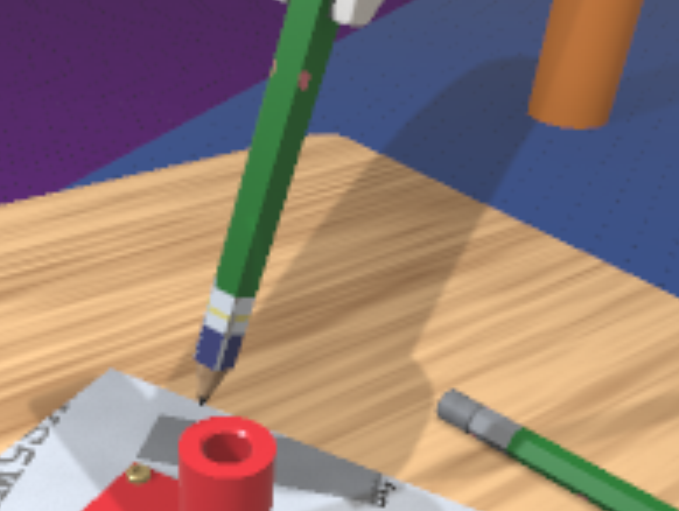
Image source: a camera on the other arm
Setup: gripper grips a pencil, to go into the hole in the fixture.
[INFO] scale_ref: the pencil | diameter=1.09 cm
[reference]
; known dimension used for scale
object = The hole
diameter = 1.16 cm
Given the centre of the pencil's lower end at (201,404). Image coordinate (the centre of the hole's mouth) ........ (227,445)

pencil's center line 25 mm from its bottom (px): (226,316)
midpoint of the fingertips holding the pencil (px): (316,12)
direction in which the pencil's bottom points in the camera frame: [-0.26, 0.79, 0.56]
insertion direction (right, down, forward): [-0.03, 0.78, 0.62]
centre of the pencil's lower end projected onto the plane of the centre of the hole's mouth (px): (201,408)
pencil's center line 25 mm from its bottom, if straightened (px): (201,315)
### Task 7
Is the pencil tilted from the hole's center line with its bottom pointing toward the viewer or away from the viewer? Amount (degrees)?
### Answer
3° toward
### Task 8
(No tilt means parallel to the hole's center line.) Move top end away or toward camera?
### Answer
toward
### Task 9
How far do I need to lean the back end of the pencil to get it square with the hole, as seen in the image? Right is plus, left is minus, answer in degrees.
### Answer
-13°
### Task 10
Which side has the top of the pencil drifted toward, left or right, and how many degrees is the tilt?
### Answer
Right, 13°
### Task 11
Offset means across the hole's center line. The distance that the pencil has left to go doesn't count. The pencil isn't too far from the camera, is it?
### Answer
Yes, it is.
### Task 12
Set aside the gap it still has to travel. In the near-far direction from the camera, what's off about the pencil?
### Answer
It's too far from the camera.
